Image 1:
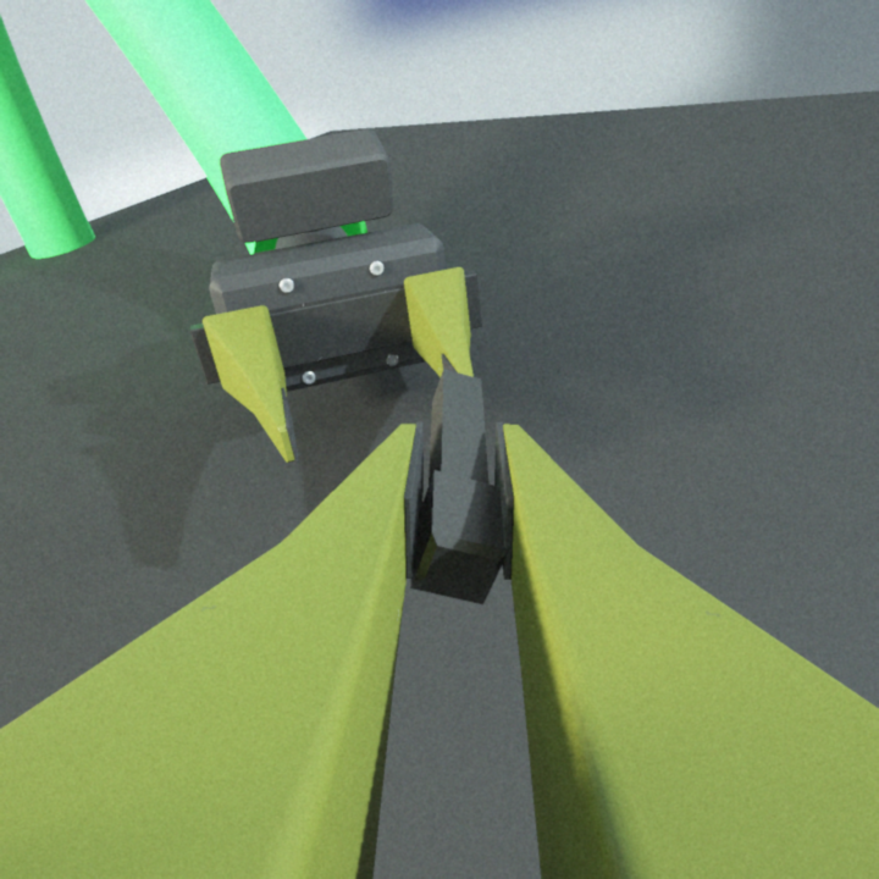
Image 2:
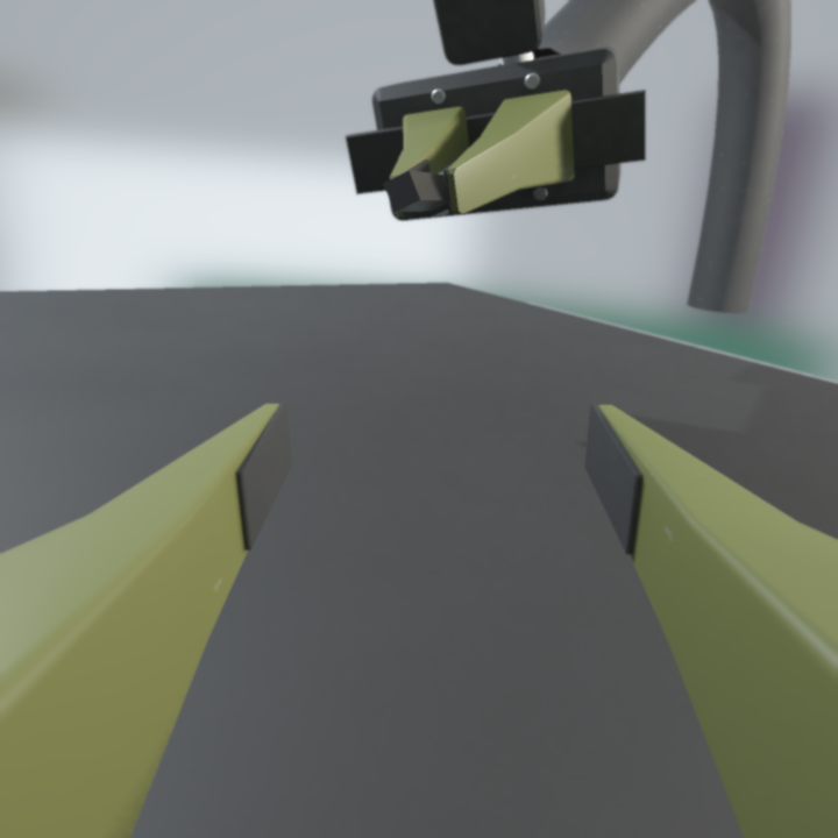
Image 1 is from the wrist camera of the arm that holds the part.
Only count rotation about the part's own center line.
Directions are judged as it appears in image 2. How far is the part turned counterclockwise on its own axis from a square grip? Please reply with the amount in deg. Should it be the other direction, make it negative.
17
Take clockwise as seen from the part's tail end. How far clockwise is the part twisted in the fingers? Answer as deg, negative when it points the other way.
17
